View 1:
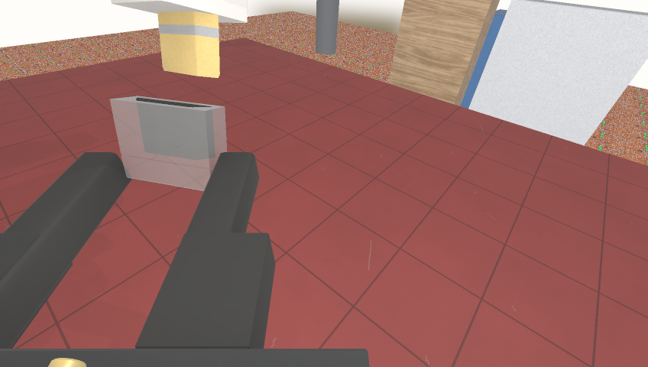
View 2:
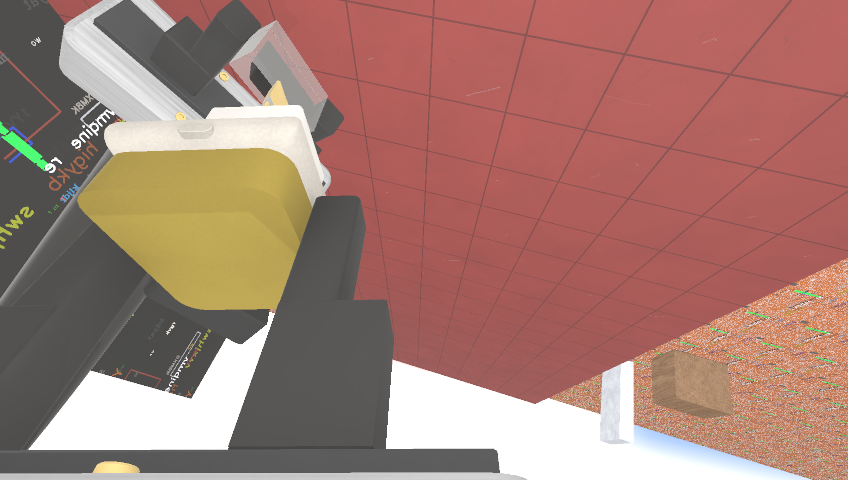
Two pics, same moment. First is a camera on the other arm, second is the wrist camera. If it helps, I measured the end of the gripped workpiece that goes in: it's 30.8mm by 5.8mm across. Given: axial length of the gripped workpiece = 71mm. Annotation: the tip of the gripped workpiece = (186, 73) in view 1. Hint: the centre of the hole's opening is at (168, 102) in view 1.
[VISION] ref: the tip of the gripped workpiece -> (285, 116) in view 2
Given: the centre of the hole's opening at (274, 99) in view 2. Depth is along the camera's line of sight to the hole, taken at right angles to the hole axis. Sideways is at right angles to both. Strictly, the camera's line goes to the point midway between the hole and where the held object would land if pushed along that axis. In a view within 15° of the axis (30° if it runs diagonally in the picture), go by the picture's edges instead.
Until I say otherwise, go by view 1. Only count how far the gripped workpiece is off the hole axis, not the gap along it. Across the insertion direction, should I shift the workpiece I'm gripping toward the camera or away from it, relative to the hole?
I should shift it toward the camera.
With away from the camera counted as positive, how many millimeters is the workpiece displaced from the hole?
2.3 mm
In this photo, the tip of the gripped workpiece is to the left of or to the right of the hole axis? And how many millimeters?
6.9 mm right
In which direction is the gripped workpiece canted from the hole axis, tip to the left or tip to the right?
left
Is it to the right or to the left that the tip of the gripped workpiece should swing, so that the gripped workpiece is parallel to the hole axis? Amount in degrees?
2° right
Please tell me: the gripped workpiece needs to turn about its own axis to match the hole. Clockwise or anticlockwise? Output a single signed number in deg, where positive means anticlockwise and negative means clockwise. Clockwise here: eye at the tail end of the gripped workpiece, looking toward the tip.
+22
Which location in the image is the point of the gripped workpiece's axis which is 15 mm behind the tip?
(183, 27)
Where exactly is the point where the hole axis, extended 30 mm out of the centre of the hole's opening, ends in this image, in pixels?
(156, 7)
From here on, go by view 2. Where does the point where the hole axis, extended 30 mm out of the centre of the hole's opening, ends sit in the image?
(249, 143)
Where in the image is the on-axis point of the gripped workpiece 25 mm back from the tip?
(268, 155)
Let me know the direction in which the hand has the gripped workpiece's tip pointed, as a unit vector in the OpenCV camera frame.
[0.00, -0.76, 0.65]
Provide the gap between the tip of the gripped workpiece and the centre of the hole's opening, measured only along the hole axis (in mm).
10.2
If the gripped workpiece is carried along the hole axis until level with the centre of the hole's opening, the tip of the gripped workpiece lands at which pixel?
(292, 102)
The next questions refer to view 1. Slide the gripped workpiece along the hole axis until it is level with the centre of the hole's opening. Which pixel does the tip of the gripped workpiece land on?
(189, 102)
